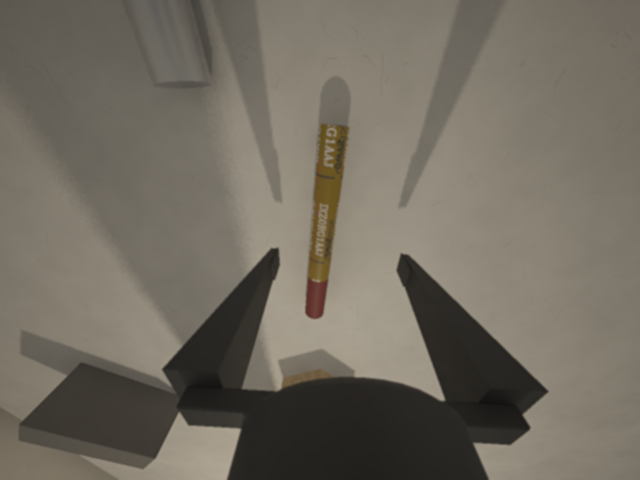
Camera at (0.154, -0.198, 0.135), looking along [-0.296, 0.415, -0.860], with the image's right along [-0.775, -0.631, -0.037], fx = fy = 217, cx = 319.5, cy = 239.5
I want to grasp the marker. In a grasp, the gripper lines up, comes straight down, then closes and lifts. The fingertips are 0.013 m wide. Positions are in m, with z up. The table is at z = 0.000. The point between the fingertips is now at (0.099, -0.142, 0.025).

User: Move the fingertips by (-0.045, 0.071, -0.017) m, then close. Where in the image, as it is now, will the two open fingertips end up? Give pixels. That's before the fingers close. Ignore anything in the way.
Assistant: (281, 322) and (363, 326)

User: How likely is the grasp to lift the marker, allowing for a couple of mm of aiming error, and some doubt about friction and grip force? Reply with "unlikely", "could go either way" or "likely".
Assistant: unlikely

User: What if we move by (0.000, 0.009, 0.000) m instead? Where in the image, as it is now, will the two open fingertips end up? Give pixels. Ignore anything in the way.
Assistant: (271, 265) and (386, 270)

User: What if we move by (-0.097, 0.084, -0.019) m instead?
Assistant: (317, 351) and (391, 355)

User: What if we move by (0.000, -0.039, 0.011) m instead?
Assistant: (318, 220) and (465, 227)

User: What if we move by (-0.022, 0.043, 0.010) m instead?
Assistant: (269, 319) and (374, 325)

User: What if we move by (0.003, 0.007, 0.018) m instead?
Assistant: (260, 279) and (392, 286)
